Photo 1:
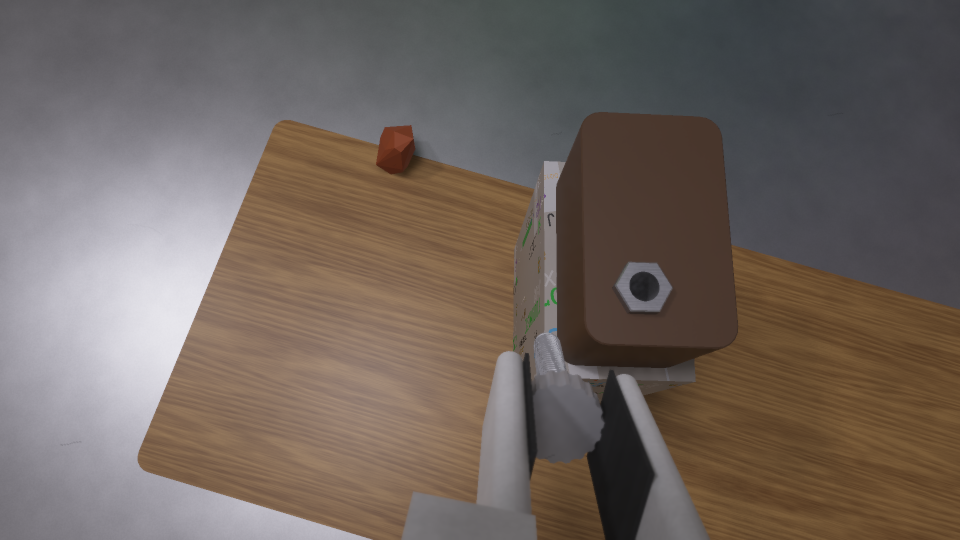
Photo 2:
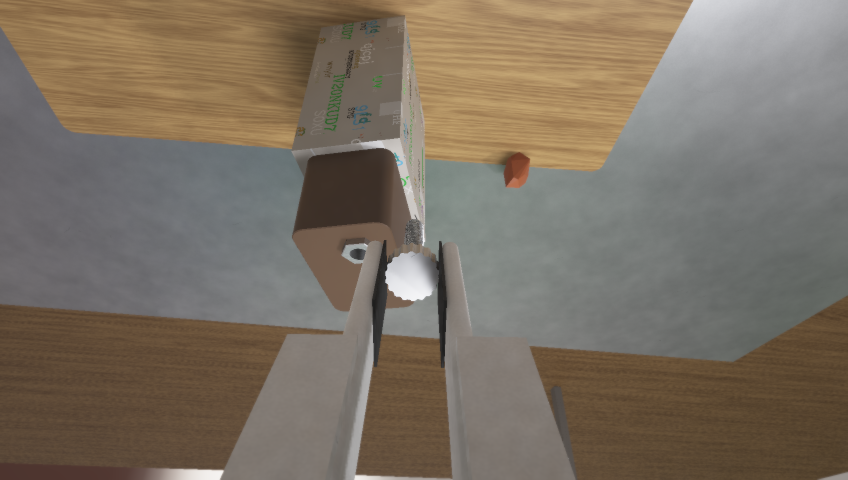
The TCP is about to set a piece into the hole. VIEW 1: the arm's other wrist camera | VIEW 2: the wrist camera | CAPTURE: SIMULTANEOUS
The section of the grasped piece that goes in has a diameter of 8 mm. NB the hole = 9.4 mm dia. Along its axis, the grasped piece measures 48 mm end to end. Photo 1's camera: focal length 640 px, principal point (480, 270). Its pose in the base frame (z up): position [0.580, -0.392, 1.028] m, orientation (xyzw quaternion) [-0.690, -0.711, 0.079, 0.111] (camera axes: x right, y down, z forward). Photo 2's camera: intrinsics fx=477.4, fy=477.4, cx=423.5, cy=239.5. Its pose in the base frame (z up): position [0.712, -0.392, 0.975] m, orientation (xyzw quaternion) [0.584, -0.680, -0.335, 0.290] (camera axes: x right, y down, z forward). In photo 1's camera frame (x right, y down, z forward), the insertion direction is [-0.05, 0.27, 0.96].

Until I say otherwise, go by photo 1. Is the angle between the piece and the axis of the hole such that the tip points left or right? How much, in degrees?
Right, 5°
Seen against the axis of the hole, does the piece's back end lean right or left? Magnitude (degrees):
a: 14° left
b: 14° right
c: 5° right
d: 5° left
d
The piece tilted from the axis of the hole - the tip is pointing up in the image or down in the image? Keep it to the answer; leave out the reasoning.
Up
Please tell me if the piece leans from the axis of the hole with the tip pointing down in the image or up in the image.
Up
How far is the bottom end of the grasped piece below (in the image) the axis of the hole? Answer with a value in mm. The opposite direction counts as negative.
18.4
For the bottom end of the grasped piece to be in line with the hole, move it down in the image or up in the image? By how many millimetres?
Up, 18.4 mm
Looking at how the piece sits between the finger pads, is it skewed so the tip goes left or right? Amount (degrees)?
0°
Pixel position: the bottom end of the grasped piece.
(546, 344)
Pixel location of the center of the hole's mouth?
(644, 286)
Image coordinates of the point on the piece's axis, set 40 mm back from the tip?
(557, 406)
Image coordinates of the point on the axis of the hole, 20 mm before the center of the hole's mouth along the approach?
(666, 268)
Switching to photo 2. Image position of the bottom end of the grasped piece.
(414, 226)
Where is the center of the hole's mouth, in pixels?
(359, 254)
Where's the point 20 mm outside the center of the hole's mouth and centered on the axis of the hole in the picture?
(355, 290)
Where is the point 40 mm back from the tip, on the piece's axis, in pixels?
(412, 266)
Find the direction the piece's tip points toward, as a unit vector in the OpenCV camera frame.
[0.00, -0.38, 0.92]
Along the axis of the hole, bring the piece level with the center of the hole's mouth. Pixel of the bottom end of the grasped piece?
(414, 223)
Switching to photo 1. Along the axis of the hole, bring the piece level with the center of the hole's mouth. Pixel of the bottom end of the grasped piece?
(545, 345)
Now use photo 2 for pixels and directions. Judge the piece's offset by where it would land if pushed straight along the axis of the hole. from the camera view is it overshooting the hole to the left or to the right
to the right
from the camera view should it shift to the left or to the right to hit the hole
to the left
